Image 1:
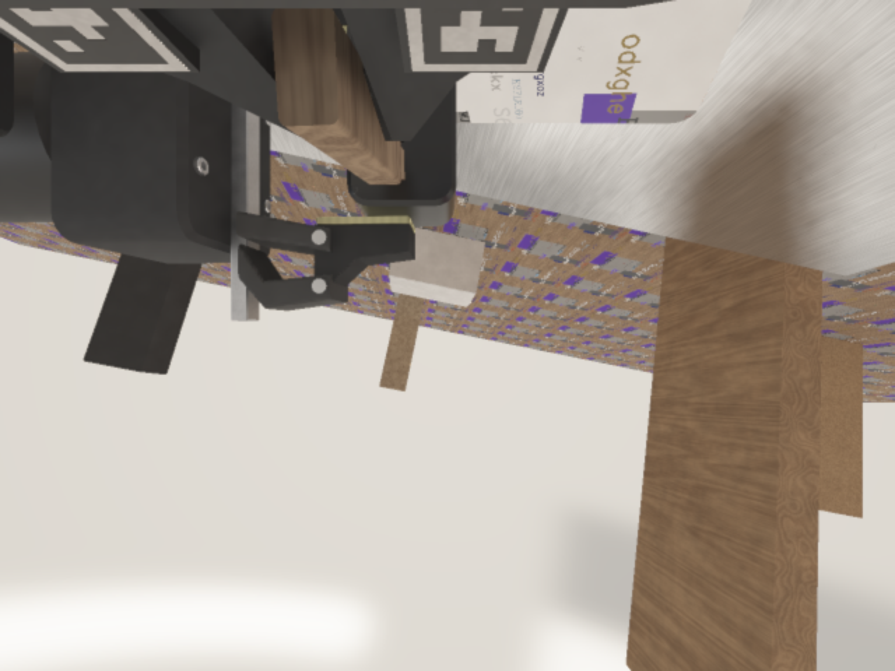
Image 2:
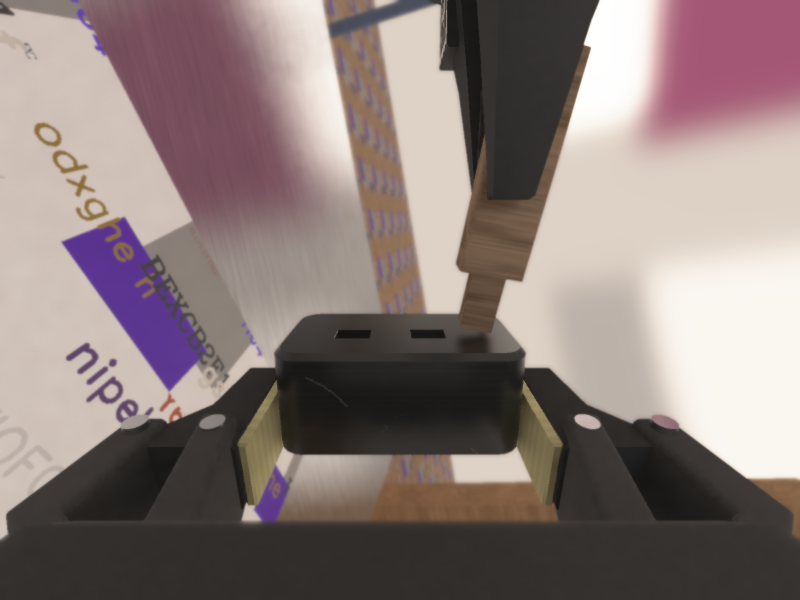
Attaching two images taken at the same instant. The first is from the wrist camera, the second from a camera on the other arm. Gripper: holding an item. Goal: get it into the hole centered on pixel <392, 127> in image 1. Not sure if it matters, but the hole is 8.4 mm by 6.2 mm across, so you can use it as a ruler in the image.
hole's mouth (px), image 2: (427, 333)
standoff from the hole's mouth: 2 mm
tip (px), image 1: (395, 165)
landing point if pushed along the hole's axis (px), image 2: (473, 332)

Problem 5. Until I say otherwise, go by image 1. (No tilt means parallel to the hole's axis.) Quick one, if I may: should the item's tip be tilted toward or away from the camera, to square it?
Toward

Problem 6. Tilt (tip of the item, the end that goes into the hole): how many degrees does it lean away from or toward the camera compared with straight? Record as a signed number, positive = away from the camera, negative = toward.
8°
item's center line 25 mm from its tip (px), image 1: (372, 140)
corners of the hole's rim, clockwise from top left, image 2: (410, 329), (443, 329), (445, 338), (411, 338)
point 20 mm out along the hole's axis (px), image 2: (429, 253)

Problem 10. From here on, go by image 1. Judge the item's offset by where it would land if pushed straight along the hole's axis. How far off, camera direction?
11 mm too close to the camera.

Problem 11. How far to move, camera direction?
11 mm away from the camera.
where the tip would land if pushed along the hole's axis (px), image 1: (395, 168)
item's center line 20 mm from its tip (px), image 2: (494, 248)
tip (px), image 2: (473, 326)

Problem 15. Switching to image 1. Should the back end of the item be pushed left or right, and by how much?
Right, 7°

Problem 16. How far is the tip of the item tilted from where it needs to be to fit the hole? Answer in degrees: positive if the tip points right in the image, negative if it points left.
+7°

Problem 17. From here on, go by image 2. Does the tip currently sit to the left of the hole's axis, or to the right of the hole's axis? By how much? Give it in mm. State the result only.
11 mm right

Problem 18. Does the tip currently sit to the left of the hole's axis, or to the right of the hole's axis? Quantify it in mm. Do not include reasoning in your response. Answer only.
11 mm right
